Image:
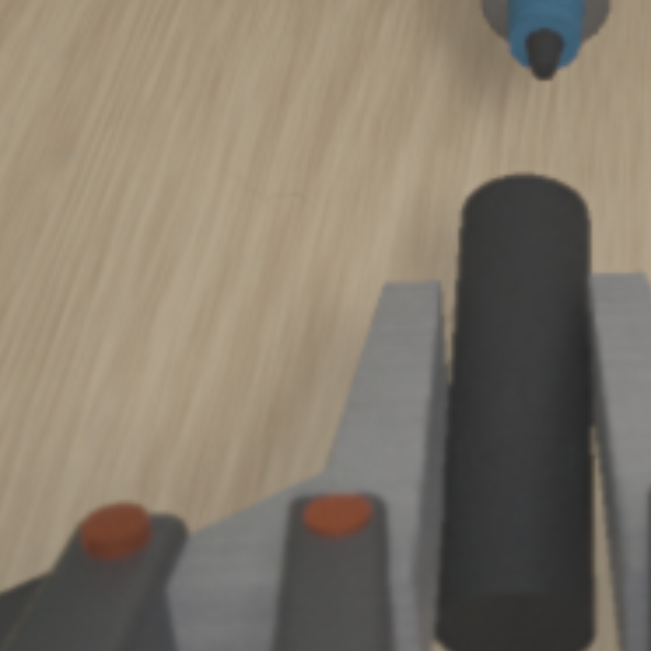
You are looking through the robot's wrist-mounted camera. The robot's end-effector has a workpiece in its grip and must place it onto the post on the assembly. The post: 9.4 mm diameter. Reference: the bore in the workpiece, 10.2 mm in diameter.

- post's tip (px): (543, 71)
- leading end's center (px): (525, 218)
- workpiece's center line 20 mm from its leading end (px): (521, 367)
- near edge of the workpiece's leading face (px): (526, 171)
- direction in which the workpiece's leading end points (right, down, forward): [0.01, -0.76, 0.65]
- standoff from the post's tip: 21.2 mm
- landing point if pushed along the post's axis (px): (530, 84)

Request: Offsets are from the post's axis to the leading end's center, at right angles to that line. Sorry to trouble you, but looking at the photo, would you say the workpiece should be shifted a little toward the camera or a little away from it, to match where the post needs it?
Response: toward

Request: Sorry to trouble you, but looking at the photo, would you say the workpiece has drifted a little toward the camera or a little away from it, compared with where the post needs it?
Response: away
